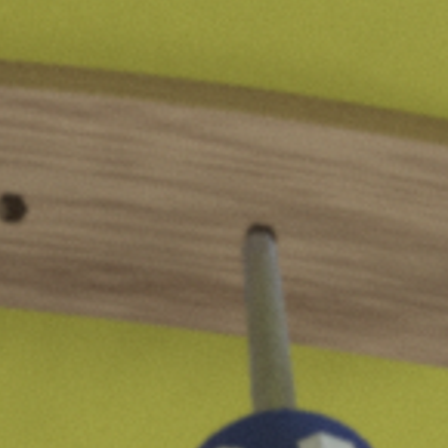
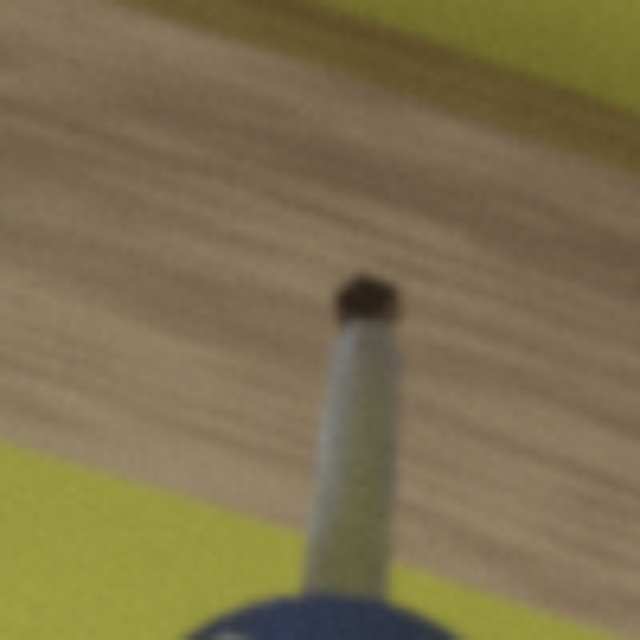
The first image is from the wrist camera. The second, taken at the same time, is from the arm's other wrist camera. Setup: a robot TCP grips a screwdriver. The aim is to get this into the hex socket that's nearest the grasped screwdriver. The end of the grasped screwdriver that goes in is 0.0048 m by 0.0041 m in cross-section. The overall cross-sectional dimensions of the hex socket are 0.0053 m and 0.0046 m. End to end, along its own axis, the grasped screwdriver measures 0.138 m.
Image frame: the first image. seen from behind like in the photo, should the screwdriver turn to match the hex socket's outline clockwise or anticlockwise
clockwise

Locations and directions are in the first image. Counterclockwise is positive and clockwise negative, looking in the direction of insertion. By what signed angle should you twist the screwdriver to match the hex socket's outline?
-9°

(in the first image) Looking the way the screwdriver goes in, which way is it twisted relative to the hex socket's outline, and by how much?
Counterclockwise, 9°

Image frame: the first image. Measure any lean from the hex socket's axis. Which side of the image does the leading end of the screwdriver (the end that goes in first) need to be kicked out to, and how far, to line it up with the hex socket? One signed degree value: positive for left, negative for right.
-4°

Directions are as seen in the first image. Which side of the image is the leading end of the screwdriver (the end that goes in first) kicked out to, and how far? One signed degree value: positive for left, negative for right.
4°

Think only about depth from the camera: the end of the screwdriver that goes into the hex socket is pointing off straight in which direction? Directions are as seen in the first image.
Toward the camera

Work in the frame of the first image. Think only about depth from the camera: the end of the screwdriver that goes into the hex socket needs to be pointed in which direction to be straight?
Away from the camera

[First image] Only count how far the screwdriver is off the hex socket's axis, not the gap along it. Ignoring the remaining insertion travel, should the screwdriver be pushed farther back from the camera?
Yes.

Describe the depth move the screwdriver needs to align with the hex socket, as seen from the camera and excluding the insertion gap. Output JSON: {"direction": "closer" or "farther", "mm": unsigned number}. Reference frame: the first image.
{"direction": "farther", "mm": 0.8}
